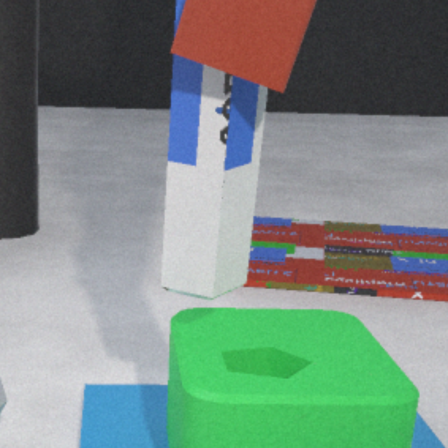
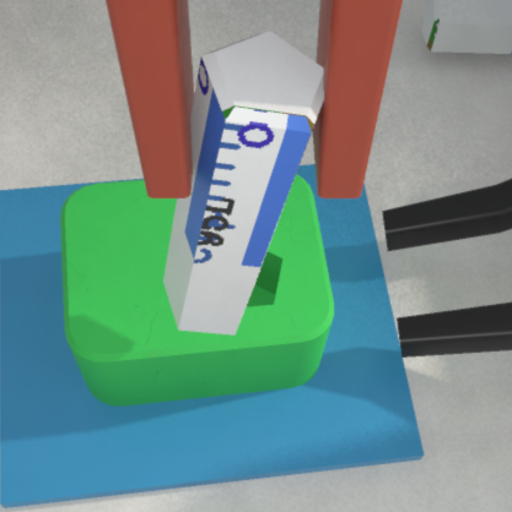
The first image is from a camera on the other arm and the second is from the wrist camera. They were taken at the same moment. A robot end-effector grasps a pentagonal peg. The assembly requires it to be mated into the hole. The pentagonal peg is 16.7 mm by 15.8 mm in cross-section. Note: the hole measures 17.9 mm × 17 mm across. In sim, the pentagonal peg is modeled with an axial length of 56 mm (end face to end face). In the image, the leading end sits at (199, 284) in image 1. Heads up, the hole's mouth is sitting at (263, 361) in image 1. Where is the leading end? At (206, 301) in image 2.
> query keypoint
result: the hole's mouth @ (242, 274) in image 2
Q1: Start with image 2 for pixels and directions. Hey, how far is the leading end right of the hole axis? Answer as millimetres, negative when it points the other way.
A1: -6.9

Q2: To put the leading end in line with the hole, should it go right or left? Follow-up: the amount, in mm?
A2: Right, 6.9 mm

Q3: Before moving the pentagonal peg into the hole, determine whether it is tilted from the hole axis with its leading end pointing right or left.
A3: Left

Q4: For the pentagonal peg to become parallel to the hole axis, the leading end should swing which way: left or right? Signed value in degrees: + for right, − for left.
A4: 9

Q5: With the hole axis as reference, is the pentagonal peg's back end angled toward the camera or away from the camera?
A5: Away

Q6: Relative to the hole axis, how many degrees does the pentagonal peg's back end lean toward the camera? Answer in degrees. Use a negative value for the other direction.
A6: -2

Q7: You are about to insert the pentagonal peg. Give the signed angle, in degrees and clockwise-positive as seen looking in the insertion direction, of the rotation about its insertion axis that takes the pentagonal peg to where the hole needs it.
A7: -8°

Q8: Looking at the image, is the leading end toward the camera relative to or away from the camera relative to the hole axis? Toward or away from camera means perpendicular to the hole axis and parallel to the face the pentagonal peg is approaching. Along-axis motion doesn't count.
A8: Toward

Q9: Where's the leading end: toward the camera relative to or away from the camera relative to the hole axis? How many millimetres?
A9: Toward, 12.9 mm

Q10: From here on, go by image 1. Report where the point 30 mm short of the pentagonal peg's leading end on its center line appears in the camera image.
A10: (212, 124)

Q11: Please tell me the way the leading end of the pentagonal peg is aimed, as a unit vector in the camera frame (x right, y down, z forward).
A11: [-0.06, 0.84, 0.54]

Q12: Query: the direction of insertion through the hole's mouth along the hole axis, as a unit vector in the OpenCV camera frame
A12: [-0.04, 0.91, 0.41]

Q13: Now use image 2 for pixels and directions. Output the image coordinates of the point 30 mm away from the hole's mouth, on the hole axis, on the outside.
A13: (246, 187)

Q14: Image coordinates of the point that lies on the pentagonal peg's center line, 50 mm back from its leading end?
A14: (260, 110)

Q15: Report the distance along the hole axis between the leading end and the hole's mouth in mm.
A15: 12.5 mm

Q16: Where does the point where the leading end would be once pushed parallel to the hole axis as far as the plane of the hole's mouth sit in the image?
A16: (208, 330)

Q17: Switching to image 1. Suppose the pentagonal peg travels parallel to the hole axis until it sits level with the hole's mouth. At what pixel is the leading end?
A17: (197, 346)

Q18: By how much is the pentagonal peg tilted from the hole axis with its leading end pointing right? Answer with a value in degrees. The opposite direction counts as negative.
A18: -2
